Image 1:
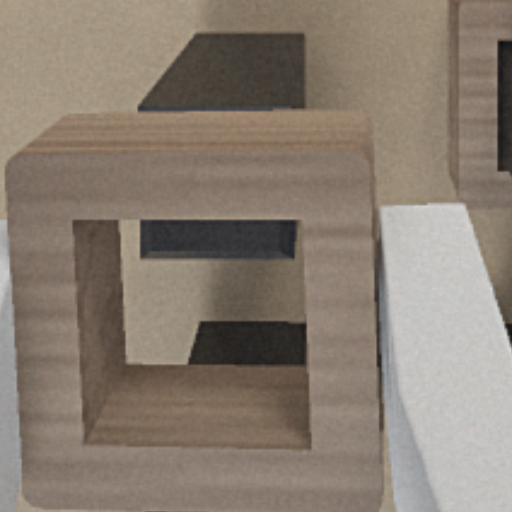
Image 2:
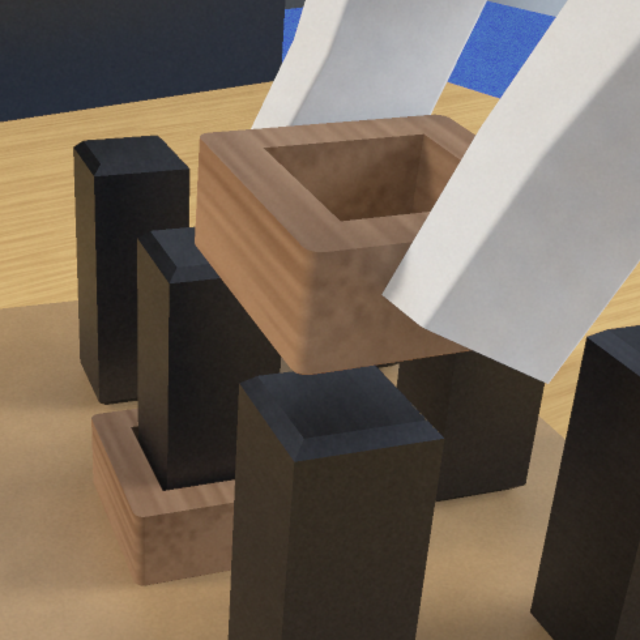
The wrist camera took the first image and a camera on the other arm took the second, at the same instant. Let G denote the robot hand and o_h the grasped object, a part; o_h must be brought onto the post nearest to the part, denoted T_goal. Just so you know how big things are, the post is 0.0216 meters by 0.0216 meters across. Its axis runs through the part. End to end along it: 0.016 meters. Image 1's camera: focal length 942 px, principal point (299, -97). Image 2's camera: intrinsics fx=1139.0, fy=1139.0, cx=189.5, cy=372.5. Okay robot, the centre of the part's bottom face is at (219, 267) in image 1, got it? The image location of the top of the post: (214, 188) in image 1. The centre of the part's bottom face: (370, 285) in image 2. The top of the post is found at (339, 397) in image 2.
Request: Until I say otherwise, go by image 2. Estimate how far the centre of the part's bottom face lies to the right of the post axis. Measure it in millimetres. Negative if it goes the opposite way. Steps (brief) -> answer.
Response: Leading end at (370, 285), post at (339, 397)
Gap along the axis ≈ 15.3 mm
Pushed straight on, it lands at (360, 385)
Its miss has a component of 20.0 px to the right
Scale that way ≈ 7.22 px/mm
Offset = 20.0 / 7.22 = 2.8 mm
Answer: 2.8

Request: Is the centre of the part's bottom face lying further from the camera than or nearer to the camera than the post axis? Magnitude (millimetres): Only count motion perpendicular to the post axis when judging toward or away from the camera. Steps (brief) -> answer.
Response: Image 2: leading end at (370, 285), post at (339, 397)
Image 1: leading end at (219, 267), post at (214, 188)
Let g be the gap along the axis, d the offset away from image 2's camera, and s the offset to the right in image 2
s ≈ 2.8 mm
In image 2 it looks 15.4 mm out along the axis: 0.87 g + 0.49 d = 15.4
In image 1 it looks 3.8 mm across the axis (right is positive): 0.99 d - 0.11 s = 3.8
Solving: g = 15.4 mm, d = 4.1 mm
Answer: further, 4.1 mm

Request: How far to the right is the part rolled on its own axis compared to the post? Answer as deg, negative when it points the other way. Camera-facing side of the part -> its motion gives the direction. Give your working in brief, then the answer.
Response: Across its leading end, its midline runs from (238, 302) to (493, 270)
Matched to the post, that would run from (236, 300) to (495, 272)
So it's rolled about 2° to the right
Answer: 2

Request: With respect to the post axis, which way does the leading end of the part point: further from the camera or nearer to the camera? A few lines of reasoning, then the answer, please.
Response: If it were straight, the part would be seen about 66° from end-on
It's seen about 63° from end-on
Its tail end leans 66 - 63 = 3° nearer to the camera, so its leading end points further from the camera
Answer: further

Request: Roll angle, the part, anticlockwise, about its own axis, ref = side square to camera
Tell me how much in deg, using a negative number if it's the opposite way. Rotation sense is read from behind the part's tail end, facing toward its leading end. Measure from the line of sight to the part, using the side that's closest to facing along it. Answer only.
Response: 30

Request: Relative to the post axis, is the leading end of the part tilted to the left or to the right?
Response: left

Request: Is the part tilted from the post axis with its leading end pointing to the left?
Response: yes
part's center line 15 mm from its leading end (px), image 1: (193, 329)
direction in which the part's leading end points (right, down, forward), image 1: [0.10, -0.05, 0.99]
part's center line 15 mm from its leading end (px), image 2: (385, 181)
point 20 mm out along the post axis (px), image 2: (351, 263)
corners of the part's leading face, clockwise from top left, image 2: (190, 241), (426, 215), (574, 336), (296, 378)
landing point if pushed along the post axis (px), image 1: (232, 219)
